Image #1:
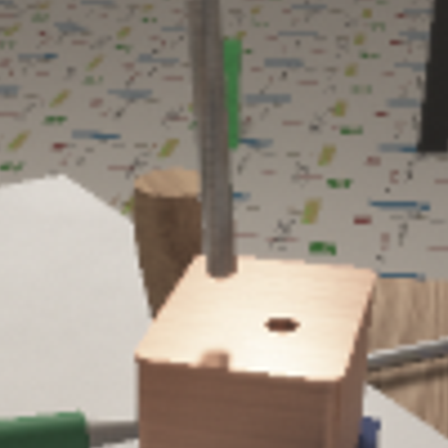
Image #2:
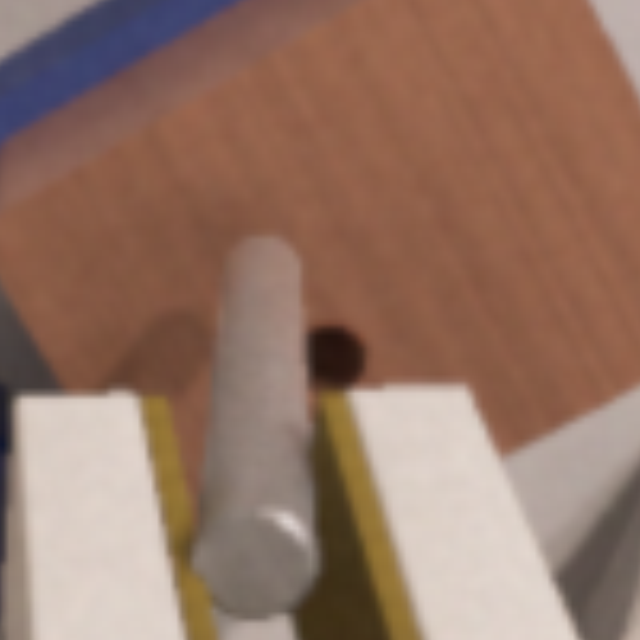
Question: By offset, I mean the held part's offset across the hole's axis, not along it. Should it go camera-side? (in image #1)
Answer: Yes.
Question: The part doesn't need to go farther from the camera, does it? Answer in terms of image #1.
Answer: No, it doesn't.
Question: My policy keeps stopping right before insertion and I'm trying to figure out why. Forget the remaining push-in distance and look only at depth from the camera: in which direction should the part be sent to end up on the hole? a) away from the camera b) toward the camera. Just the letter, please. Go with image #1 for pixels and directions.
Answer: b
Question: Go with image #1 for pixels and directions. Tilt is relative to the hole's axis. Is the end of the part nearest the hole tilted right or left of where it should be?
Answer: right
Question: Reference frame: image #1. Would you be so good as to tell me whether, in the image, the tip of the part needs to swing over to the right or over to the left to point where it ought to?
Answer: It needs to swing 4.3° over to the left.
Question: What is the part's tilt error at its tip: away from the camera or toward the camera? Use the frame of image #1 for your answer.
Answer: The tip is off by 4.1° away from the camera.
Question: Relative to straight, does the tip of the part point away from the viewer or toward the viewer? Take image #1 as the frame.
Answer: away
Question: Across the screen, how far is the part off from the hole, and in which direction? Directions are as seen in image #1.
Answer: 12.5 mm to the left
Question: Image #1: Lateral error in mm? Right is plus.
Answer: -12.5 mm
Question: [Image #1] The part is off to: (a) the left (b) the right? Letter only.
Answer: a
